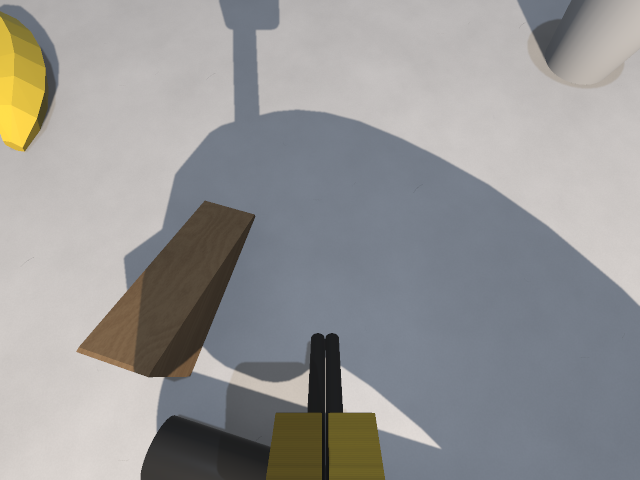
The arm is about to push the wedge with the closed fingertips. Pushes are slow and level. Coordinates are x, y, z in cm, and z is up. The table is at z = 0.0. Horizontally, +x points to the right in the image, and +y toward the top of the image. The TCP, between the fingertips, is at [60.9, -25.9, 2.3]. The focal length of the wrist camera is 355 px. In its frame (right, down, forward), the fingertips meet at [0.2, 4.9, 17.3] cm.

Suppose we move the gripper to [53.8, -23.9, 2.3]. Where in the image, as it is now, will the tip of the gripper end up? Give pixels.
[187, 300]

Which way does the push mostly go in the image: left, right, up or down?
left

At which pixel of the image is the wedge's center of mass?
[177, 299]

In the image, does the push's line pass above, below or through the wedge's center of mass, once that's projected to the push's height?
Through it

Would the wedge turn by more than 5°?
No.
